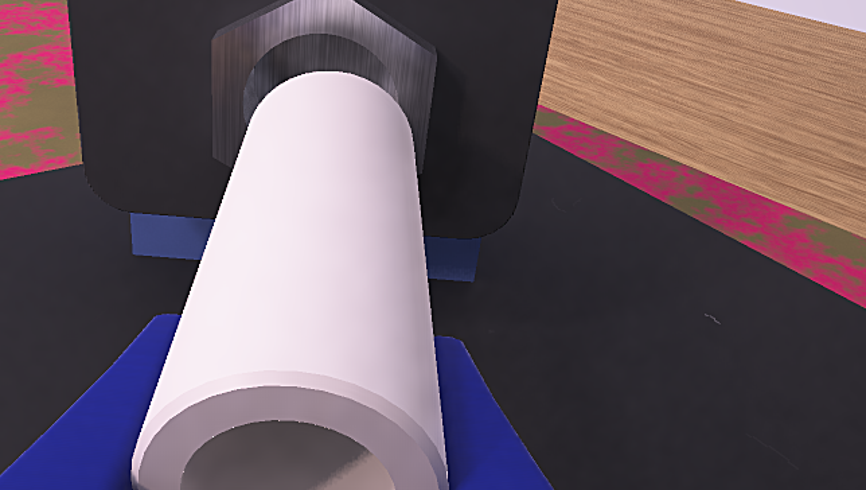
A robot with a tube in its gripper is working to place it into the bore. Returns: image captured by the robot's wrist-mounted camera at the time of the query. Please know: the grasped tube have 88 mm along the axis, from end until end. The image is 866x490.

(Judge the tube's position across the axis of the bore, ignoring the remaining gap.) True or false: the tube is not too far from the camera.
False

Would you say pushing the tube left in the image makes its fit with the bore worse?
No

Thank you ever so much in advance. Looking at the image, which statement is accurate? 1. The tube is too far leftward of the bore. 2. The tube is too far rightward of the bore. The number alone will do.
2
